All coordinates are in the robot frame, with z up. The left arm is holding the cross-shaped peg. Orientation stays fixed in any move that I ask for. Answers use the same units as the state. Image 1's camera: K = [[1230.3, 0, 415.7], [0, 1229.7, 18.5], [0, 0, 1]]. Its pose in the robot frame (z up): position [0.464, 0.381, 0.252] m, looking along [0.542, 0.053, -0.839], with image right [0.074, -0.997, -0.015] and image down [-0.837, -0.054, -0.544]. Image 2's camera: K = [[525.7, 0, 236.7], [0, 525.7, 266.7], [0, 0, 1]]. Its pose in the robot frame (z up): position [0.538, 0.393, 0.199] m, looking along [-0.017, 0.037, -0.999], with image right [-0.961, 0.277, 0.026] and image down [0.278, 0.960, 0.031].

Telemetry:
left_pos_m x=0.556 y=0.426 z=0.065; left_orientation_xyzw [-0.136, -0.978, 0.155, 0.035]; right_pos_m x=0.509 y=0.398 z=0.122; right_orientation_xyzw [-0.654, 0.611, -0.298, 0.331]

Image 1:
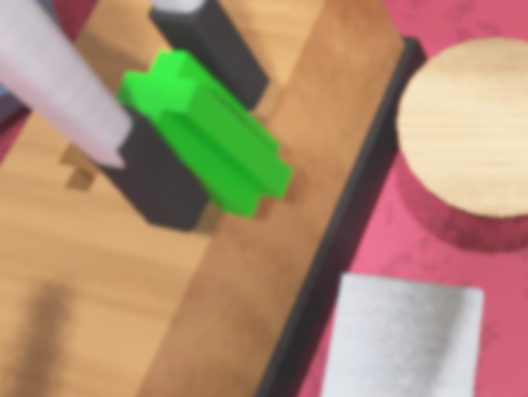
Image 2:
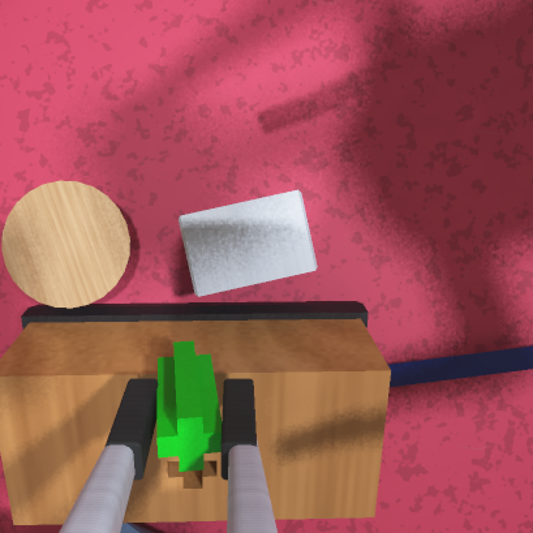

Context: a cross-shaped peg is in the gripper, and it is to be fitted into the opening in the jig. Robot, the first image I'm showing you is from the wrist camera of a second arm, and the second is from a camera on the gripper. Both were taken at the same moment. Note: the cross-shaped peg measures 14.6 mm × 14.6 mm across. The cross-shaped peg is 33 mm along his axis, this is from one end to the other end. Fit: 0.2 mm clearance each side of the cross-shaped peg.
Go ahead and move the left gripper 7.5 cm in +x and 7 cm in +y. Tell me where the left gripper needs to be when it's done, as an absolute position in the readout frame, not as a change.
x=0.631 y=0.496 z=0.065

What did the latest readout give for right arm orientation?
[-0.654, 0.611, -0.298, 0.331]
